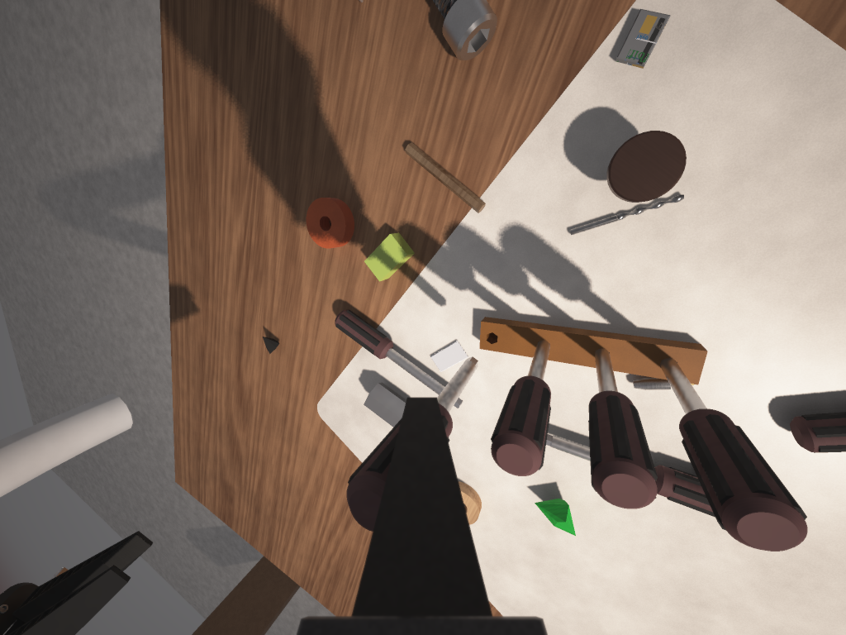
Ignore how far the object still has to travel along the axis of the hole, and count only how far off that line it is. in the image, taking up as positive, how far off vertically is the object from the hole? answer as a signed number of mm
-4.7 mm
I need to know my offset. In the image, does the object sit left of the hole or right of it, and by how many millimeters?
Left of it, 4.4 mm
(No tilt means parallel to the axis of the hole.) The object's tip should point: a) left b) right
b
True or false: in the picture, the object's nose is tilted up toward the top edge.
False
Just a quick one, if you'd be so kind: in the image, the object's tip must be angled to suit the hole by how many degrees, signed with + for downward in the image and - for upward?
-5.1°
